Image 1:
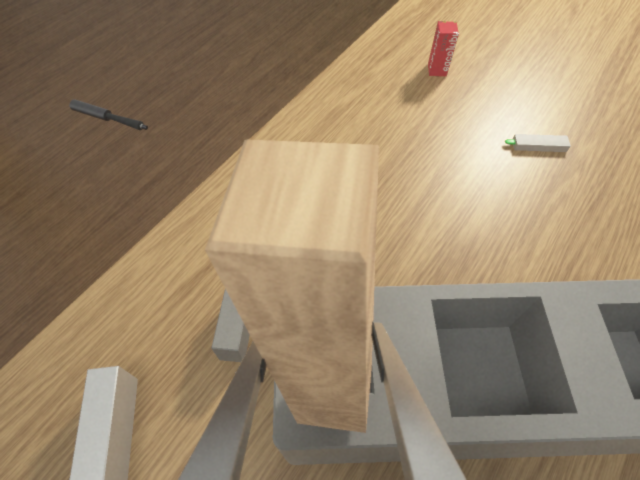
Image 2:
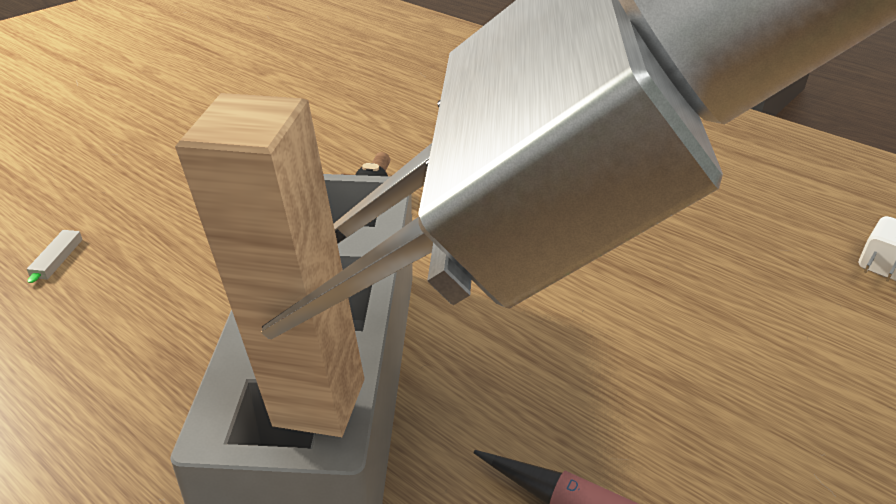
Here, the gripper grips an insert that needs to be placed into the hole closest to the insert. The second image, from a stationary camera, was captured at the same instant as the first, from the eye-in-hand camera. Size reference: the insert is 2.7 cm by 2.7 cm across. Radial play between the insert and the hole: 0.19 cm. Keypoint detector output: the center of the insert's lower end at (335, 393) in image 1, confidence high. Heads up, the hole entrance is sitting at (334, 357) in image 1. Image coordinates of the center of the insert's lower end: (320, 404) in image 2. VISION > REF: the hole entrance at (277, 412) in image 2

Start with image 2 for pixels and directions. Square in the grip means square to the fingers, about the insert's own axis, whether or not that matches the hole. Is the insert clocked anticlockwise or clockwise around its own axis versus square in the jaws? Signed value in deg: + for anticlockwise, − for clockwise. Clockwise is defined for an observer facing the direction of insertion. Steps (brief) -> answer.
Across its lower end, its midline runs from (289, 399) to (351, 408)
Square in the fingers, that would run from (288, 403) to (352, 404)
So it's rolled about 8° clockwise
Answer: -8

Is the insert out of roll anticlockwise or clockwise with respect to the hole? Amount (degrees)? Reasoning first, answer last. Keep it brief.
Across its lower end, its midline runs from (289, 399) to (351, 408)
Matched to the hole, that would run from (288, 404) to (352, 404)
So it's rolled about 10° clockwise
Answer: 10° clockwise

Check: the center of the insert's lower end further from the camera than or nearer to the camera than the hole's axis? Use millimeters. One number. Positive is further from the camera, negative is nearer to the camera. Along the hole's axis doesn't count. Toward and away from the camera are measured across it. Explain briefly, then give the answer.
Image 2: lower end at (320, 404), hole at (277, 412)
Image 1: lower end at (335, 393), hole at (334, 357)
Let g be the gap along the axis, d the offset away from image 2's camera, and s the offset to the right in image 2
s ≈ 15.9 mm
In image 2 it looks -0.3 mm out along the axis: 0.67 g + 0.74 d - 0.03 s = -0.3
In image 1 it looks 1.8 mm across the axis (right is positive): 0.91 d + 0.42 s = 1.8
Solving: g = 6.2 mm, d = -5.4 mm
Answer: -5.4

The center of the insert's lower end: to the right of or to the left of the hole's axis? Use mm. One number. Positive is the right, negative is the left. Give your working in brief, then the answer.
Lower end at (320, 404), hole at (277, 412)
Gap along the axis ≈ 6.1 mm
Pushed straight in, it lands at (321, 414)
Its miss has a component of 42.8 px to the right
Scale that way ≈ 2.69 px/mm
Offset = 42.8 / 2.69 = 15.9 mm
Answer: 15.9

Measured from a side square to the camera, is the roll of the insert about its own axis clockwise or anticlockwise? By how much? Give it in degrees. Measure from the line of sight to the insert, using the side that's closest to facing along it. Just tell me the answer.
32° clockwise

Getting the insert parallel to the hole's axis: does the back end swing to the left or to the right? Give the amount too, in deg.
5° right

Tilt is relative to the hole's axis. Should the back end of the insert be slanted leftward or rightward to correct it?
It should be slanted rightward.

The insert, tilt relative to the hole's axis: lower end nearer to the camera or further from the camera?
Further

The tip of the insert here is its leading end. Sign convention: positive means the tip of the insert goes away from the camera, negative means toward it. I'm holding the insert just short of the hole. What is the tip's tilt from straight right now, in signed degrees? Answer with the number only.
3
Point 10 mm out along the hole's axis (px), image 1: (334, 350)
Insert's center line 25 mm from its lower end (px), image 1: (331, 373)
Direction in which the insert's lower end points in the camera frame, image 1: [0.08, 0.58, 0.81]
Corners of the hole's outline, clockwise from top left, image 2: (248, 380), (325, 384), (310, 446), (226, 442)
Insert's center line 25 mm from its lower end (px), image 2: (308, 360)
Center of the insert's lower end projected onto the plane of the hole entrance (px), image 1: (335, 397)
